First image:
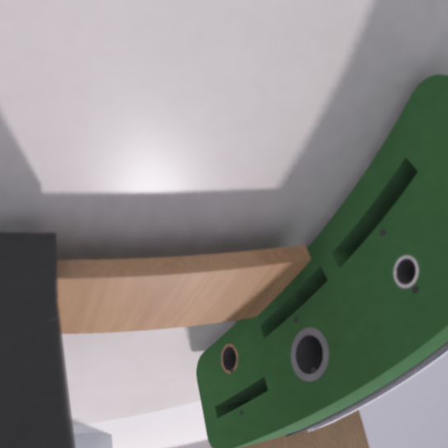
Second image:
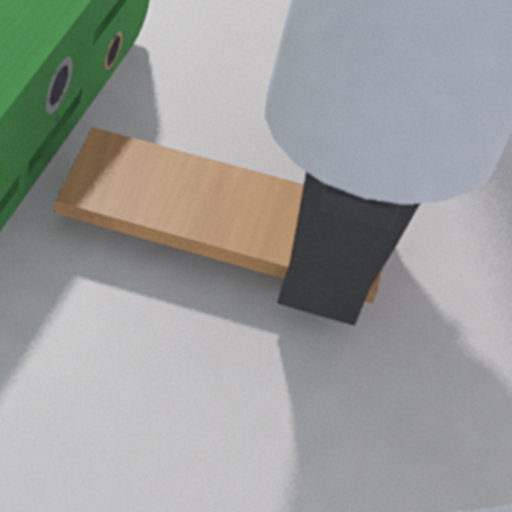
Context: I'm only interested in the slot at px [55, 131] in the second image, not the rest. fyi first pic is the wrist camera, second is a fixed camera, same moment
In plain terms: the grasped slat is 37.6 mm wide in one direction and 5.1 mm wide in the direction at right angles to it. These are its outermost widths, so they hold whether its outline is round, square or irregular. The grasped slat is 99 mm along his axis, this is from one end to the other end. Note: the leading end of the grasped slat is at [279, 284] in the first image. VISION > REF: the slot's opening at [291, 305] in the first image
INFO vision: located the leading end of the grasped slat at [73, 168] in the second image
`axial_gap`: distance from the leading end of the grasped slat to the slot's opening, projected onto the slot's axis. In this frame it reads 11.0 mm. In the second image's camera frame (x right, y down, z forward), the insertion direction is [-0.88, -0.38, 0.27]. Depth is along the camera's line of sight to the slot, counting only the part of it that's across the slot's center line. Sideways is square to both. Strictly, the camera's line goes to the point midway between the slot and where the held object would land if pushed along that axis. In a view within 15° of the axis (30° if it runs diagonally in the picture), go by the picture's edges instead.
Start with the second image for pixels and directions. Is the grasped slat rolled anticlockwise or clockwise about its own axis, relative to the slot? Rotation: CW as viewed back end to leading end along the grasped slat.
Clockwise

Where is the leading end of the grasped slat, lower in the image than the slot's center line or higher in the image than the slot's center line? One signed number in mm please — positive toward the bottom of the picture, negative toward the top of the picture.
8.9

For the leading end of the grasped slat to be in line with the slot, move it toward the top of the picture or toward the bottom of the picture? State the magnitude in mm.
Up, 8.9 mm

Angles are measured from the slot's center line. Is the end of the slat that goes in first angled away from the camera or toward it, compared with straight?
toward

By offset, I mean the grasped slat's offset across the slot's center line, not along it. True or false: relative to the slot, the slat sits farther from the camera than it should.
False

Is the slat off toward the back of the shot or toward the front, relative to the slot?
Toward the front

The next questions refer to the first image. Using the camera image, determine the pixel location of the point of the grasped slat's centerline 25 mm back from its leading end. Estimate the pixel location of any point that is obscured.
[212, 293]

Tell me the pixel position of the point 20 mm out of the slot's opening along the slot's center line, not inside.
[247, 310]

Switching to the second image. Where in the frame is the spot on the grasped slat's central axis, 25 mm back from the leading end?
[149, 189]

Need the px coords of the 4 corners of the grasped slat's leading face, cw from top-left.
[91, 126], [90, 138], [53, 212], [55, 200]

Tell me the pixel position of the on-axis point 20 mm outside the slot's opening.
[112, 153]

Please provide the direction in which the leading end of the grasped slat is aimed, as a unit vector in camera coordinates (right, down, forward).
[-0.94, -0.29, 0.19]

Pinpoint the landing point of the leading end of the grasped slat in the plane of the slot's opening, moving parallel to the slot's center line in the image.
[42, 156]

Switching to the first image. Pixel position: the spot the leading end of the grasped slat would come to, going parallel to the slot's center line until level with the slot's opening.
[302, 282]

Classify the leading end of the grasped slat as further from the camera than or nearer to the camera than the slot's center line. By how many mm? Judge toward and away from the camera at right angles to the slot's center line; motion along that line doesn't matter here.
Nearer, 6.1 mm

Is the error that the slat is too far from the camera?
No

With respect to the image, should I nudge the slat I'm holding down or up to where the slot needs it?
down

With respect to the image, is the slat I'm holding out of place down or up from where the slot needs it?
up
